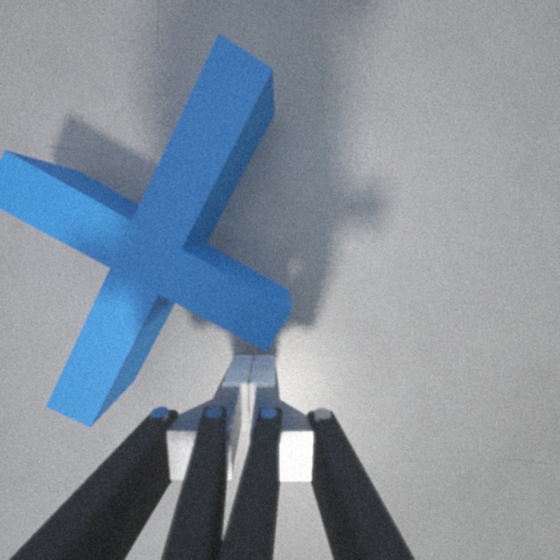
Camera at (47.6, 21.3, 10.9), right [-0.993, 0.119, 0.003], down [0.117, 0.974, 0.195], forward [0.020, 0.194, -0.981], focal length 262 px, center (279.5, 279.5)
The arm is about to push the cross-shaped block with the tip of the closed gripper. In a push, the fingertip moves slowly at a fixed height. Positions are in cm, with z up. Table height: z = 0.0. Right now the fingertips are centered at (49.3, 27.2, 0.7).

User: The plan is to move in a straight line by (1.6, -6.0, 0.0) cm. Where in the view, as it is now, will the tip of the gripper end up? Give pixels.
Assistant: (191, 237)

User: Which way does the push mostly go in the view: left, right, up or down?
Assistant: up

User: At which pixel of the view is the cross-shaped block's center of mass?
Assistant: (165, 254)

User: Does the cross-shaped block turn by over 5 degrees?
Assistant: Yes
